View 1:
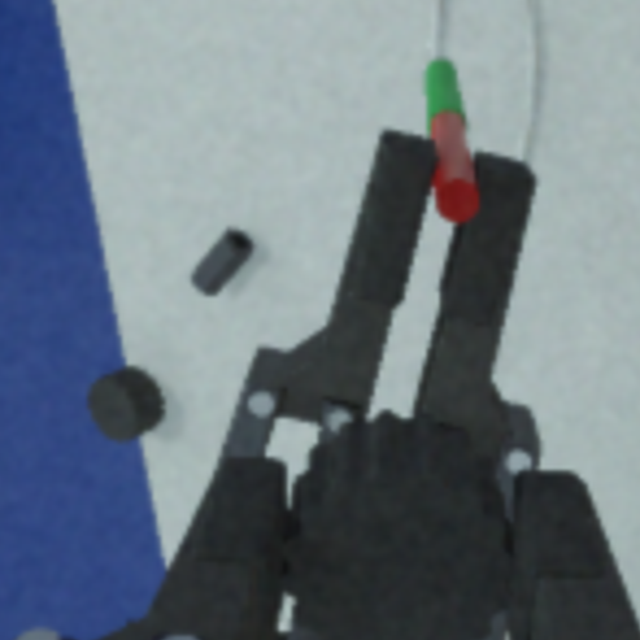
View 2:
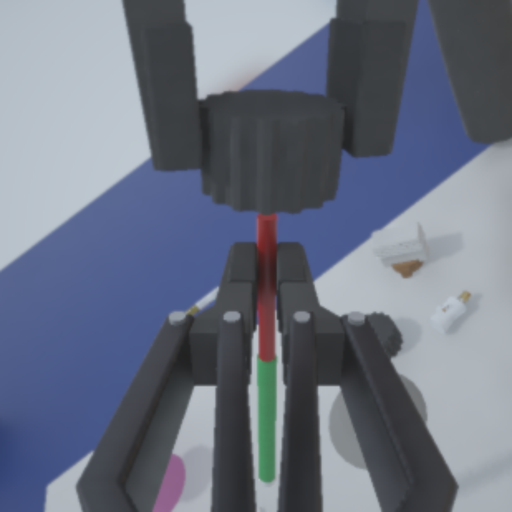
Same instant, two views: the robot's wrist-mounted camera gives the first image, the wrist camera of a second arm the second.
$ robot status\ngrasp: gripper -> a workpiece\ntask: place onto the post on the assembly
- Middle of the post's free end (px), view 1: [456, 201]
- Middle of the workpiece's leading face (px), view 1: [396, 507]
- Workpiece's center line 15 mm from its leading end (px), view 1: [397, 557]
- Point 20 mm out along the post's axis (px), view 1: [461, 233]
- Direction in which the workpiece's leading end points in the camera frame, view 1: [0.01, -0.43, 0.90]
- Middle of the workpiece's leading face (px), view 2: [269, 185]
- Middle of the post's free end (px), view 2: [267, 216]
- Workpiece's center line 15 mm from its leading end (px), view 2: [271, 124]
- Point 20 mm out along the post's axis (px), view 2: [267, 162]
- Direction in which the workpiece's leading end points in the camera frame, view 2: [-0.03, 0.88, 0.47]
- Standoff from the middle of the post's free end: 28 mm
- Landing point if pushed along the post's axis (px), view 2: [269, 282]
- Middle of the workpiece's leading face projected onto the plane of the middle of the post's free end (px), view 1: [399, 431]

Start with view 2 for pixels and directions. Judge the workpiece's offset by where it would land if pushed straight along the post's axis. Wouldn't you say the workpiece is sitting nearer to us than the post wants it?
Yes

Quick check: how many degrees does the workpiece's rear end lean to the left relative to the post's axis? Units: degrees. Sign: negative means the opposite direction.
-1

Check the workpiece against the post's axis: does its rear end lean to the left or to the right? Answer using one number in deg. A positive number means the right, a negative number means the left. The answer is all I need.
+1
